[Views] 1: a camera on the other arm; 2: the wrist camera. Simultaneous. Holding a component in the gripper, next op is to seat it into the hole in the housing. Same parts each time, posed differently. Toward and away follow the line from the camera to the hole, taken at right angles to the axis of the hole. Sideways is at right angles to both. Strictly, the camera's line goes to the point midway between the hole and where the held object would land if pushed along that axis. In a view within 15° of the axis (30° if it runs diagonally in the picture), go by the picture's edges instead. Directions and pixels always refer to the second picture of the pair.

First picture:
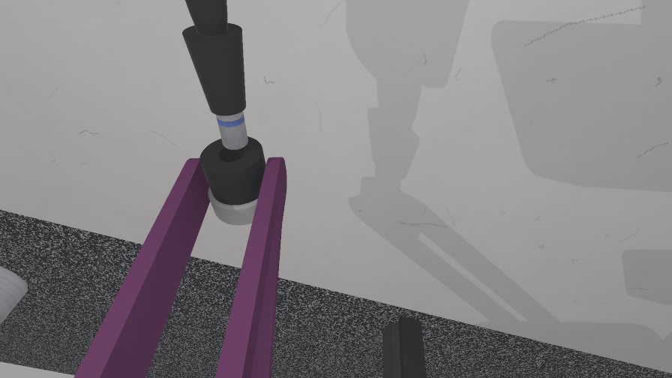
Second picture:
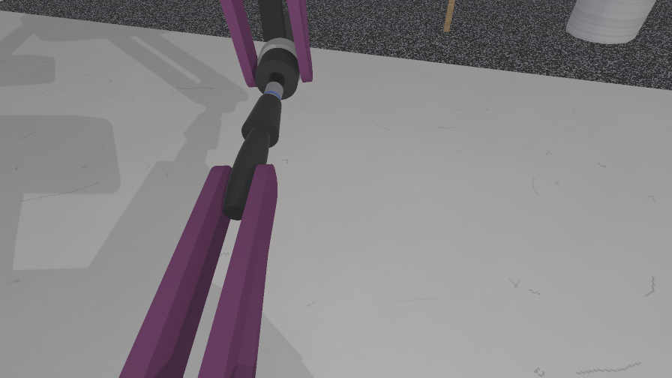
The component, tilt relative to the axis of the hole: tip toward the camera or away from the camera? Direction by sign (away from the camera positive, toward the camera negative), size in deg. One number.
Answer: -3
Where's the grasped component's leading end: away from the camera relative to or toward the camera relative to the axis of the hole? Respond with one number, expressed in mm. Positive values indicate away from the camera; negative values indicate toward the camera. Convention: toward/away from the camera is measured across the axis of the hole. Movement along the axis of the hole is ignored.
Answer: 3.3
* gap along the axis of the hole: 2.1 mm

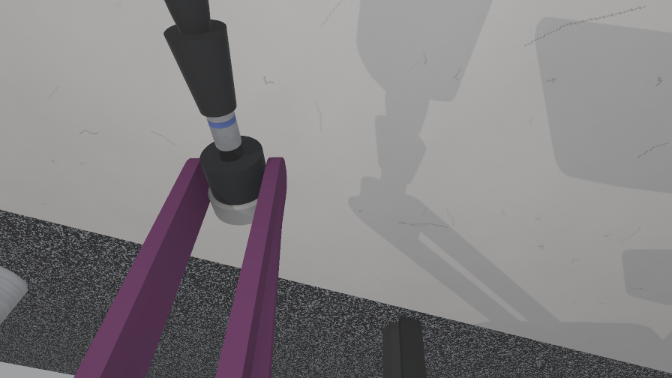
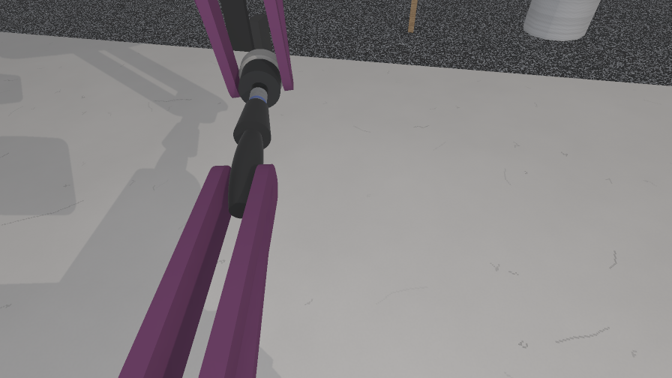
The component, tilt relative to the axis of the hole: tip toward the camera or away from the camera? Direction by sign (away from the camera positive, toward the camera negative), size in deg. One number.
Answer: 0
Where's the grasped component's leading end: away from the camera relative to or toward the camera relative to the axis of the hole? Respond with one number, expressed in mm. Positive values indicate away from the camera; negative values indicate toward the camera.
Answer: 0.1
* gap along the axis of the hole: 3.9 mm
